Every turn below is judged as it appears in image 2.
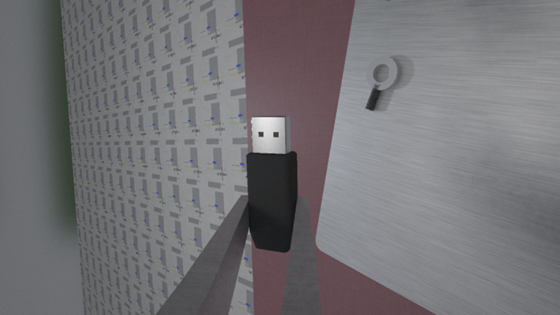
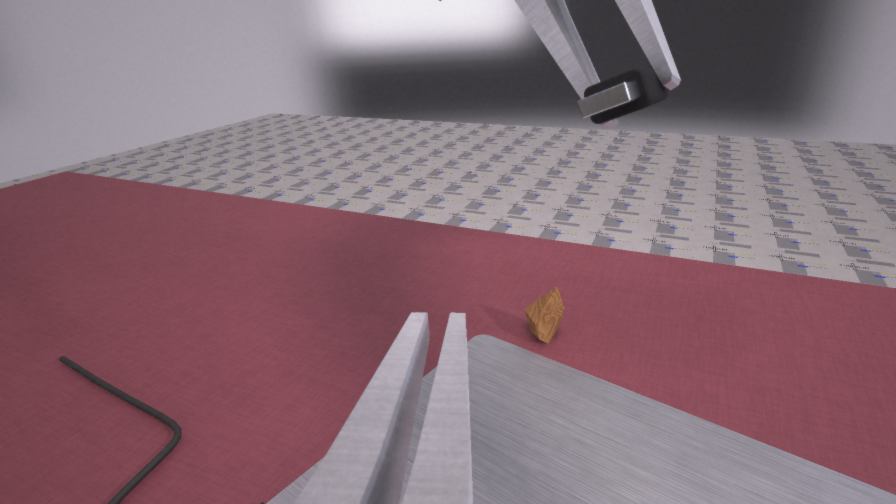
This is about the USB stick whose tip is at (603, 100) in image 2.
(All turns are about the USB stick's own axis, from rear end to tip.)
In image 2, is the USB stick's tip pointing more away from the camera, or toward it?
Toward

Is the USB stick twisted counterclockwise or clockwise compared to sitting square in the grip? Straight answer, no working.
Clockwise

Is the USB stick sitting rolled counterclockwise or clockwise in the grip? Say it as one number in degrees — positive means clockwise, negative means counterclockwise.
14
